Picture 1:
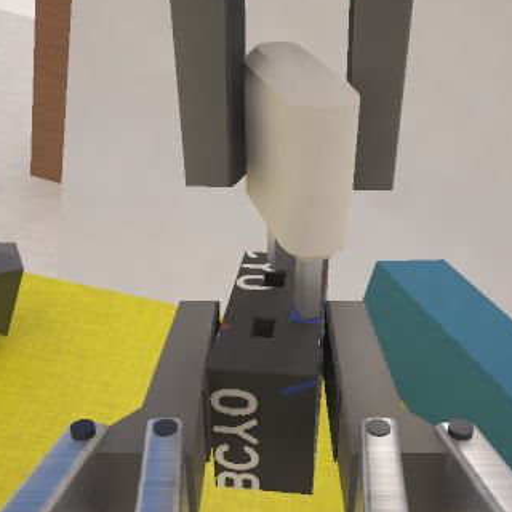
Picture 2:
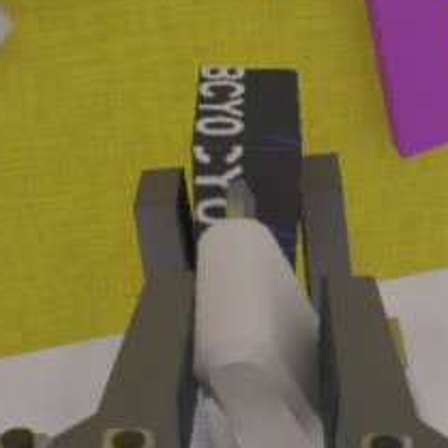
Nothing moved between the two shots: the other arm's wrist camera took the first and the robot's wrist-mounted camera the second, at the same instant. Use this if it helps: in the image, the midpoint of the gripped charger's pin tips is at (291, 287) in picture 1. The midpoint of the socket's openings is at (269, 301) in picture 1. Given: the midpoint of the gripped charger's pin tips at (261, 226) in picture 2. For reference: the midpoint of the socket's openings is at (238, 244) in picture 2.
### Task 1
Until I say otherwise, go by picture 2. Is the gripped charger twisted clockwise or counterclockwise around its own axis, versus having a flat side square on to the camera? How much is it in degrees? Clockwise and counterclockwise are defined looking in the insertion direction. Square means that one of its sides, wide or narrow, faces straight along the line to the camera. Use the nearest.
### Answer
22 deg counterclockwise
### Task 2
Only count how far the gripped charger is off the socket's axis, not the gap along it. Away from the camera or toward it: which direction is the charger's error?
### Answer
Toward the camera.
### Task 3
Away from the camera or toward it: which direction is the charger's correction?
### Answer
Away from the camera.
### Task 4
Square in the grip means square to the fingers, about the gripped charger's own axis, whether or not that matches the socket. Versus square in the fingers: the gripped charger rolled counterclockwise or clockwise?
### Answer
Counterclockwise
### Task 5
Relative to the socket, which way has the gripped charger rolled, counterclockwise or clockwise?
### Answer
Counterclockwise
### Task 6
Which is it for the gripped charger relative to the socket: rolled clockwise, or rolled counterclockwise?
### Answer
Counterclockwise
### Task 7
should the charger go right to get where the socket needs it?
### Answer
no
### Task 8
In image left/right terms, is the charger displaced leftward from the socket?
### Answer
No
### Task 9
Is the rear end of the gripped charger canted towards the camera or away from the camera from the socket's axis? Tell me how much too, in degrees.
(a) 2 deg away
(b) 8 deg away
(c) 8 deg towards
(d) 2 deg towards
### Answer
a
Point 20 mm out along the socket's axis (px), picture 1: (268, 227)
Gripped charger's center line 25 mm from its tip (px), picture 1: (294, 197)
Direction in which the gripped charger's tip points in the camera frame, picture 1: [0.00, 0.81, 0.58]
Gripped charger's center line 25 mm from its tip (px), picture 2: (263, 304)
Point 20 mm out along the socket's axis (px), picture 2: (237, 302)
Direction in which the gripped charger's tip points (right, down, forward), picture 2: [-0.03, -0.68, 0.74]
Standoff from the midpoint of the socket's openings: 0.8 mm
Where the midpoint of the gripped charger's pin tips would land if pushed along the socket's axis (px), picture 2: (261, 224)
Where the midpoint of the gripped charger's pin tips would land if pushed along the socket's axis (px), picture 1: (291, 290)
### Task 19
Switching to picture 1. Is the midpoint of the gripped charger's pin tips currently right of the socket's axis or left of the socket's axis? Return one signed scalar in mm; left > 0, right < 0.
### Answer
-5.6
